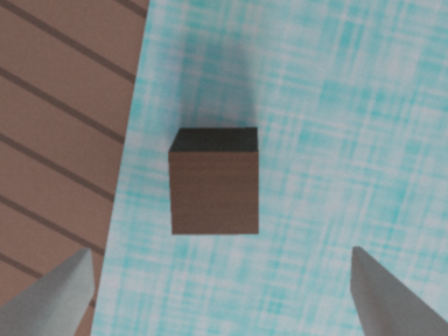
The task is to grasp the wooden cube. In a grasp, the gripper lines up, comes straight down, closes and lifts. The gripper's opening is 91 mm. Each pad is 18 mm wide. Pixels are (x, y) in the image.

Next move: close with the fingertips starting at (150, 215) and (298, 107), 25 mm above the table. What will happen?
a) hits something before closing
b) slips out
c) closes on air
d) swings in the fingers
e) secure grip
e
